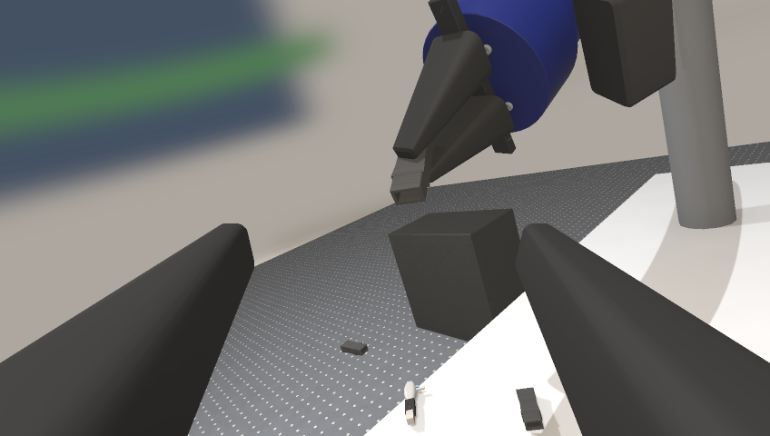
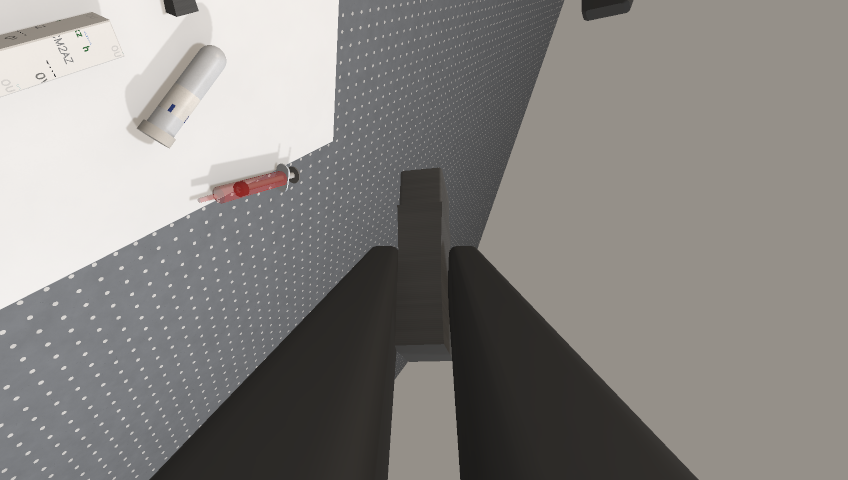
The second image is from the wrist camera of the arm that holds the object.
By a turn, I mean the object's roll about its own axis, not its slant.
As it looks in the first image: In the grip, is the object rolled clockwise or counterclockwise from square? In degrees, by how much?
10° clockwise

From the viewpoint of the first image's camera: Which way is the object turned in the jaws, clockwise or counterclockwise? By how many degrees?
10° clockwise

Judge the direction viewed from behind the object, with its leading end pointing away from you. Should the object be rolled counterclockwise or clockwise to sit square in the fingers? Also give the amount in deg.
10° clockwise

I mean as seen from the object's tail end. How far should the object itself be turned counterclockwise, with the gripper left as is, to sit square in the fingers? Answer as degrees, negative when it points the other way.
-10
